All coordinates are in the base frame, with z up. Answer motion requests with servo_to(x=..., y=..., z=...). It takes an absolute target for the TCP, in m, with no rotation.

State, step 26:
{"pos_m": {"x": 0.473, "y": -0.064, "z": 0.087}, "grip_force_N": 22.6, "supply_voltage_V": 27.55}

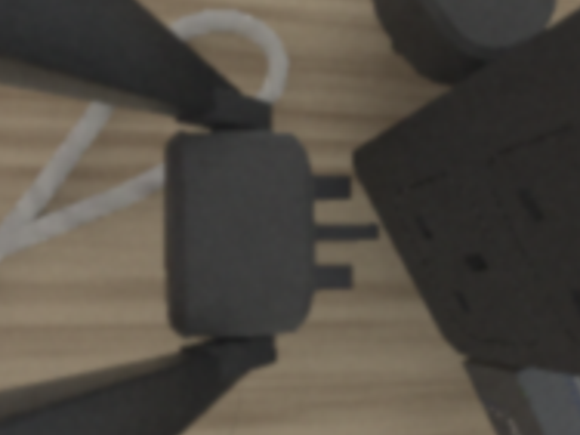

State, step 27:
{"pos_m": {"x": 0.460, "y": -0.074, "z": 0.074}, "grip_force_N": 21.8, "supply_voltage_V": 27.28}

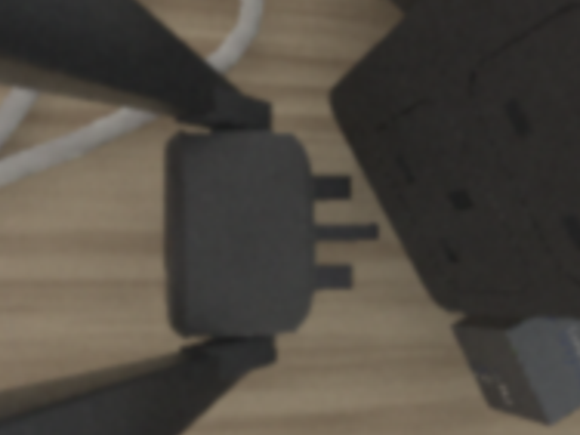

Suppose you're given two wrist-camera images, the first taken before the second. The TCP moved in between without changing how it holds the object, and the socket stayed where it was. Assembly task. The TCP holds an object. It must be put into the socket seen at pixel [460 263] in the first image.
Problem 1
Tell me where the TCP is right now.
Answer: {"x": 0.460, "y": -0.074, "z": 0.074}
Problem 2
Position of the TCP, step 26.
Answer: {"x": 0.473, "y": -0.064, "z": 0.087}
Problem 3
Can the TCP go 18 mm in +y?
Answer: servo_to(x=0.460, y=-0.056, z=0.074)
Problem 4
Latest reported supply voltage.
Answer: 27.28 V
